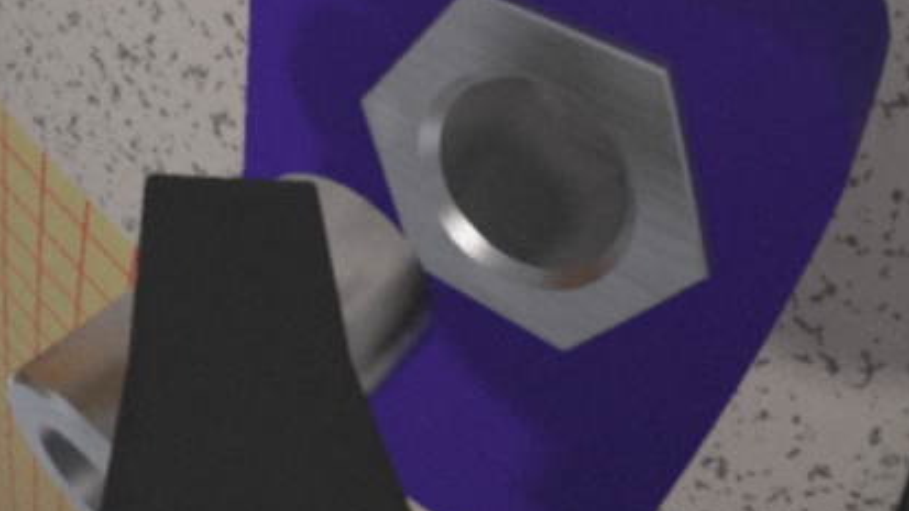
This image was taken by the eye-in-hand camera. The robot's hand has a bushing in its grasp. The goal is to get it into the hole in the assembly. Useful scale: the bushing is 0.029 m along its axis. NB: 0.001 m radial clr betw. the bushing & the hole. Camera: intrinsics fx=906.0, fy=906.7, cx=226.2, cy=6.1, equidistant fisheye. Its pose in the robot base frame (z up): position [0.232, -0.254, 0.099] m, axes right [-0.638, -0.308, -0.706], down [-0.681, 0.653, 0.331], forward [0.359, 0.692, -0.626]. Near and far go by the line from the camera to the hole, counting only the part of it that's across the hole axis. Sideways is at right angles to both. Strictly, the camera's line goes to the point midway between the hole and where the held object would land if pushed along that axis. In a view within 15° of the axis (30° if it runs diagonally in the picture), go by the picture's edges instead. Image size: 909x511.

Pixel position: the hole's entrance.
(521, 185)
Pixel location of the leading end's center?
(341, 271)
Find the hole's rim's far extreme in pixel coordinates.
(463, 234)
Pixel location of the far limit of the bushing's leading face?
(299, 309)
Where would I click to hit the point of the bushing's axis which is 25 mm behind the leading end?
(129, 453)
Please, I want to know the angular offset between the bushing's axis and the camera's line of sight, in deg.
57°
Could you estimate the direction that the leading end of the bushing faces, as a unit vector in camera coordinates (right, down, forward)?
[0.69, -0.40, 0.61]
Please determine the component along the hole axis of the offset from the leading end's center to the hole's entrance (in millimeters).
20.9 mm
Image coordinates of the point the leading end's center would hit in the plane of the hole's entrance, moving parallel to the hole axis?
(468, 164)
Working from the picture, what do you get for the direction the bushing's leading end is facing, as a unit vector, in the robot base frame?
[0.05, -0.05, -1.00]
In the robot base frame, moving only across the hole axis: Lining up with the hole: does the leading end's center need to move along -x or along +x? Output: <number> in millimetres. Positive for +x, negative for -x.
-5.4
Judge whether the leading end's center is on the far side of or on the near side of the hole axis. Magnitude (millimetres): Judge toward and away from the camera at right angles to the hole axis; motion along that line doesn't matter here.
far side, 3.5 mm
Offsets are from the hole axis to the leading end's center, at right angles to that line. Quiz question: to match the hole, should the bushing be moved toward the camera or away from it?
Toward it
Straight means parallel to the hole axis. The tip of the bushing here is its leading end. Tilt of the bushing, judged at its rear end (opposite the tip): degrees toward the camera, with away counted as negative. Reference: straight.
-3°
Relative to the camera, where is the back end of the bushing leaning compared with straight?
Away from the camera
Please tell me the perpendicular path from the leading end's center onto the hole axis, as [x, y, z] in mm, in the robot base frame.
[-5.4, -3.3, 0.0]
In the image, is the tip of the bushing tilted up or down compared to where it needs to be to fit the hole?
up
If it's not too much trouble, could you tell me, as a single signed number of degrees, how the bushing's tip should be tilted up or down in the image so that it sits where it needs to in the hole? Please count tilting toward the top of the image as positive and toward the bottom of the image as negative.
-3°
